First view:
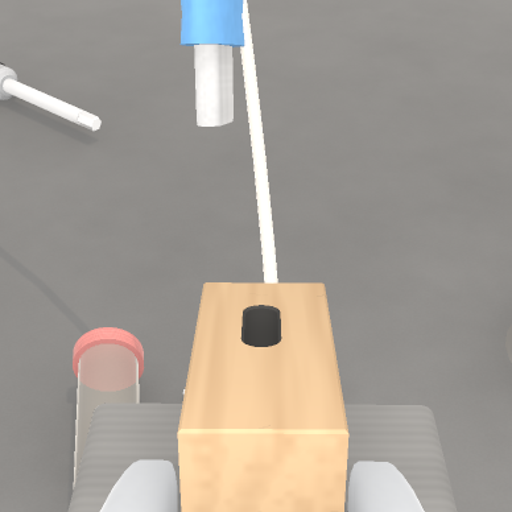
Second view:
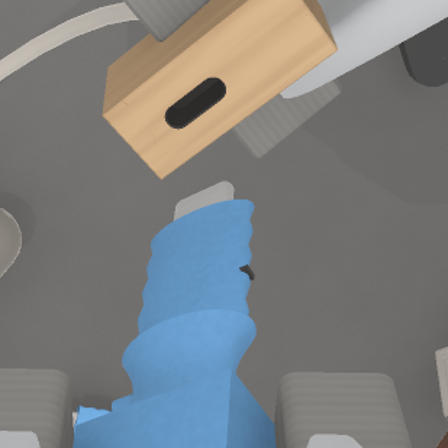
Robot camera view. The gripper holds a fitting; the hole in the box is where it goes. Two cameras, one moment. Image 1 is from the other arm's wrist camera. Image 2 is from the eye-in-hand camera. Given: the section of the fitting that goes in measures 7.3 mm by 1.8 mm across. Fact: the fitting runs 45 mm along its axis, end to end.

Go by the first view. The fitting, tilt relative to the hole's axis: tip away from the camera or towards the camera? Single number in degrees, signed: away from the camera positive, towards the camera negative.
-8
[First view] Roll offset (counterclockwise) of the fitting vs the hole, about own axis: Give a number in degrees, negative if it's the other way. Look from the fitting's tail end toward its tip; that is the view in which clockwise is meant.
-8
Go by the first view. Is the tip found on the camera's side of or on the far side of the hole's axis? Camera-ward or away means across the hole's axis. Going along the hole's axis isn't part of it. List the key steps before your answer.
The first view: tip at (216, 123), hole at (261, 325)
The second view: tip at (204, 196), hole at (195, 103)
Let g be the gap along the axis, d the offset away from the first view's camera, and s the offset to the right in the first view
s ≈ -3.5 mm
In the first view it looks 15.6 mm out along the axis: 0.91 g + 0.4 d + 0.01 s = 15.6
In the second view it looks 0.4 mm across the axis (right is positive): -0.8 d - 0.59 s = 0.4
Solving: g = 16.3 mm, d = 2.1 mm
So: Far side
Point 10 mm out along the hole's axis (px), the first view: (261, 208)
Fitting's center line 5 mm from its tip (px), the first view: (214, 54)
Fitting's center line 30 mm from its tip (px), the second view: (183, 386)
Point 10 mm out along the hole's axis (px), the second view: (197, 139)
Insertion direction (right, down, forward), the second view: [-0.02, -0.62, 0.79]
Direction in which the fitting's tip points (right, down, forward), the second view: [0.07, -0.69, 0.72]
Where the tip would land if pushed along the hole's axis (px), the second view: (200, 134)
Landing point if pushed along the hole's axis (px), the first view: (219, 315)
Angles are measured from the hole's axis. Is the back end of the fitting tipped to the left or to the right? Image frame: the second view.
left
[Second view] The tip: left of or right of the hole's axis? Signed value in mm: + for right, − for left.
0.4
